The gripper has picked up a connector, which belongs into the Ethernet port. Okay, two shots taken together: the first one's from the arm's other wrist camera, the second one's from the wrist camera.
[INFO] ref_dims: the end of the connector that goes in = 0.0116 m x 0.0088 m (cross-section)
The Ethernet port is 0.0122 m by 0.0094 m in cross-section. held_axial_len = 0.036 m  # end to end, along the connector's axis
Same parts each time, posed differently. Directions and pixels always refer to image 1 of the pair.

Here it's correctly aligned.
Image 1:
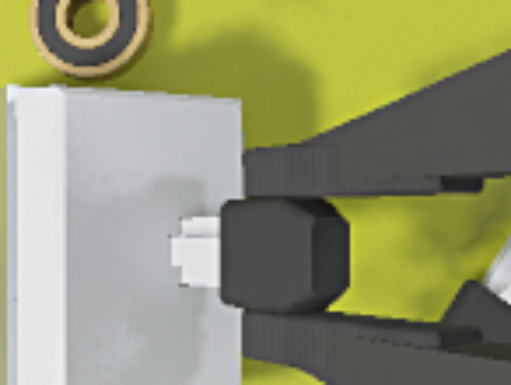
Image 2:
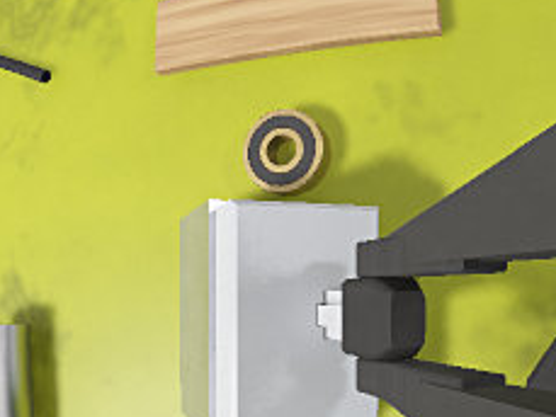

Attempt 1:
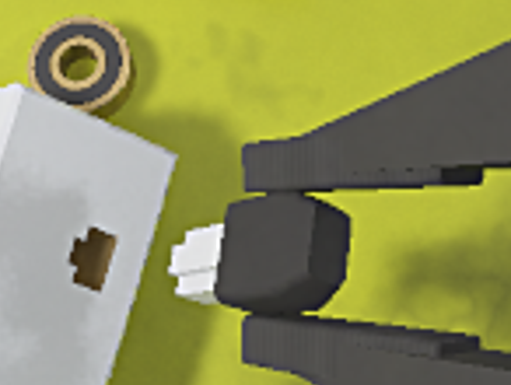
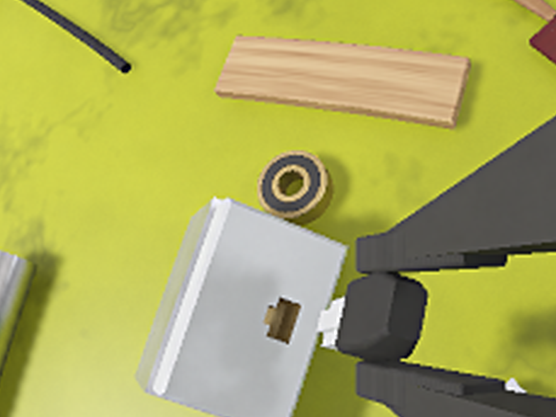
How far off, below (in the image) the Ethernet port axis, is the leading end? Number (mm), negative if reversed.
1.0

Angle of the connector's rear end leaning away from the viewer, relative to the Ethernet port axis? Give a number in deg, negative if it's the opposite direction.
1

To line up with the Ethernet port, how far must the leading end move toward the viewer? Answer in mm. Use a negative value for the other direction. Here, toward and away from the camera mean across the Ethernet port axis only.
5.3

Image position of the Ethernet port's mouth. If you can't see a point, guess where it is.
(95, 259)

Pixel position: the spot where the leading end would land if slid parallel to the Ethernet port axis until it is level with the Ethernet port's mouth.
(117, 265)
